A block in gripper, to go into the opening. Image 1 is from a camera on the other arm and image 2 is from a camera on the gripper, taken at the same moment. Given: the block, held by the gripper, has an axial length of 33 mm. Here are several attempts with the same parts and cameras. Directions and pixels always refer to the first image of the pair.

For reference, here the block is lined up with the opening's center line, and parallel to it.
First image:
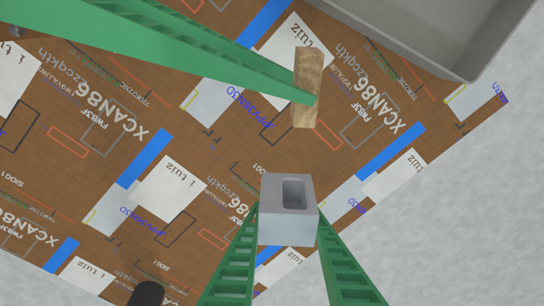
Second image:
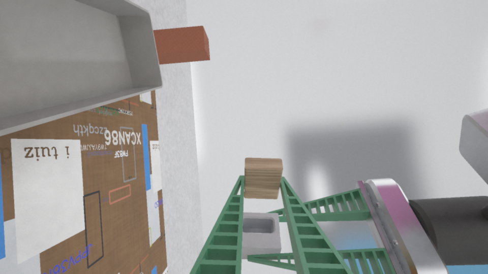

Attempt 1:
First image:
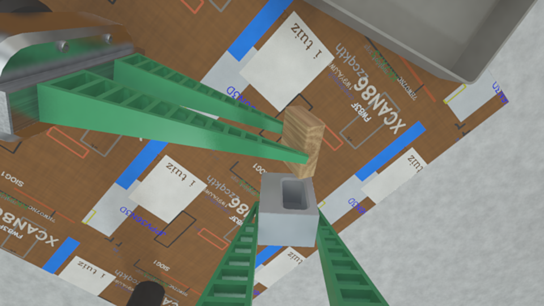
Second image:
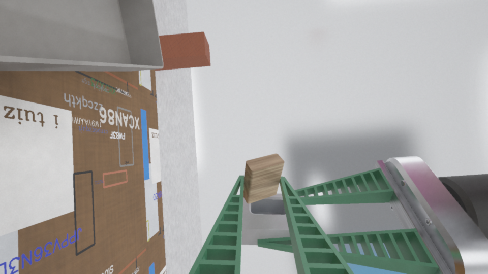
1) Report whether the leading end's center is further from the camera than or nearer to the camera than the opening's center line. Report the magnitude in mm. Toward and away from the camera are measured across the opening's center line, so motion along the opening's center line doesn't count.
8.1 mm further

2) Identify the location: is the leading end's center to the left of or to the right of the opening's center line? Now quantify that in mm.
0.7 mm left

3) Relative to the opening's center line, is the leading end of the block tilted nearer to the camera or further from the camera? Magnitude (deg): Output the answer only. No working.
4° further

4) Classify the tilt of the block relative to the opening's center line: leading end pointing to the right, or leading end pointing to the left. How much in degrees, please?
4° left

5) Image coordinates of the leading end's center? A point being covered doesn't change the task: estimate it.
(295, 165)

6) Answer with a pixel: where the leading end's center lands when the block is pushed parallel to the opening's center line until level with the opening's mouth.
(293, 184)

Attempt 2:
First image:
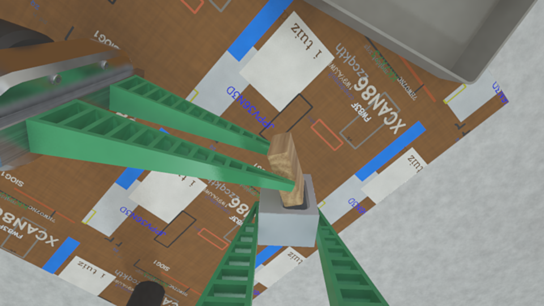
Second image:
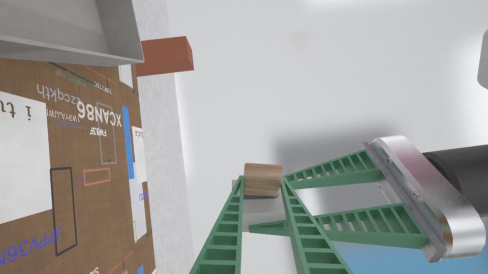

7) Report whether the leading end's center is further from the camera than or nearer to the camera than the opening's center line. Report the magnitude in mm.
2.0 mm nearer

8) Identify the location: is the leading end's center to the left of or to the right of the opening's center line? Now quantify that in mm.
0.3 mm right

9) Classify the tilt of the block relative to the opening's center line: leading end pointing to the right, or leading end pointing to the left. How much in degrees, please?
19° right

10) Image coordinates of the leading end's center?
(294, 191)

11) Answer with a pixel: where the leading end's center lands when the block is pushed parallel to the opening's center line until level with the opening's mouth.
(294, 194)

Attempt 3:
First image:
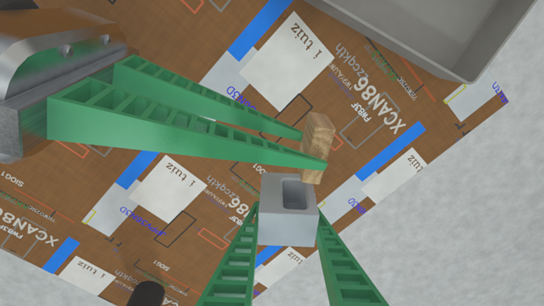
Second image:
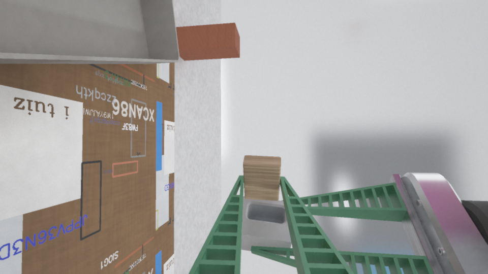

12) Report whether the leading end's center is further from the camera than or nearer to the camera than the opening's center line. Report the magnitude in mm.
5.7 mm further

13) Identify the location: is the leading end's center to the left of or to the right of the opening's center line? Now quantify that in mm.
6.4 mm right

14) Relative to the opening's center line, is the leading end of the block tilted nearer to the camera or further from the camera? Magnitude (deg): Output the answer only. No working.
4° nearer

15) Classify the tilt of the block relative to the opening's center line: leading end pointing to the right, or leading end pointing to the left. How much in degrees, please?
7° left

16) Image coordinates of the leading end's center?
(307, 171)

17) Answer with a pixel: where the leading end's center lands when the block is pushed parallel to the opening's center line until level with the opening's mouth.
(305, 188)

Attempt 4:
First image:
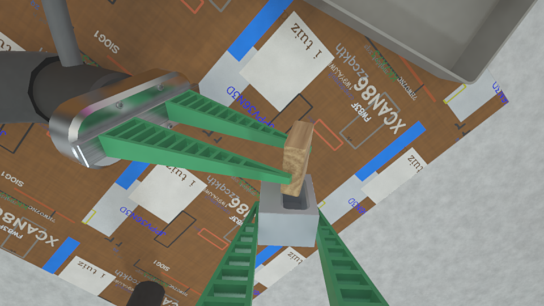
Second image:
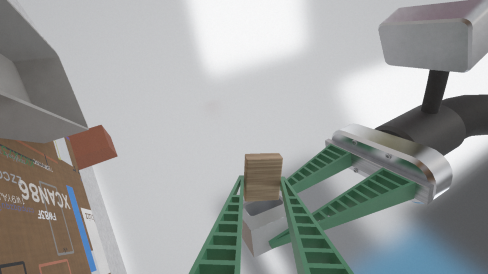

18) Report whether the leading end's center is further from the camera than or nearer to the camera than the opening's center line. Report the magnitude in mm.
2.0 mm further

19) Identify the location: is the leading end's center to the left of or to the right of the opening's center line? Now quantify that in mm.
0.8 mm left

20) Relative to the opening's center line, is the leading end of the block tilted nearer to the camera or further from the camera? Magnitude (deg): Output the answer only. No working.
9° further

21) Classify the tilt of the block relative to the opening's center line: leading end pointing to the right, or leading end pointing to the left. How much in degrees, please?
1° left

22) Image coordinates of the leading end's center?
(294, 179)

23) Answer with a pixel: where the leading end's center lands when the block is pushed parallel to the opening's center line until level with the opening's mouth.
(293, 190)

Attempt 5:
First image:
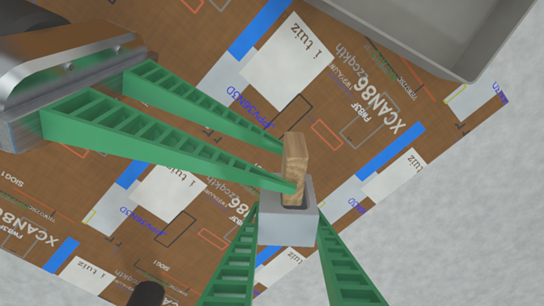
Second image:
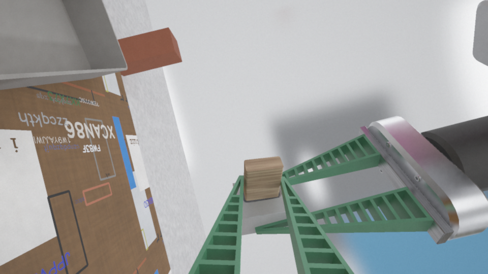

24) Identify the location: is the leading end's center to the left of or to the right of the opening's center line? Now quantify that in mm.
2.3 mm left

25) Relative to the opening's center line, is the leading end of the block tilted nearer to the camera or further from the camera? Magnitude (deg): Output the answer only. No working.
5° further

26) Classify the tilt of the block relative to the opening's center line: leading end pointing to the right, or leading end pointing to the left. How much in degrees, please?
1° left

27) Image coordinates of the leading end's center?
(290, 190)

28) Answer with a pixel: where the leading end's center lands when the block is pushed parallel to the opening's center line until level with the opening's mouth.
(290, 191)
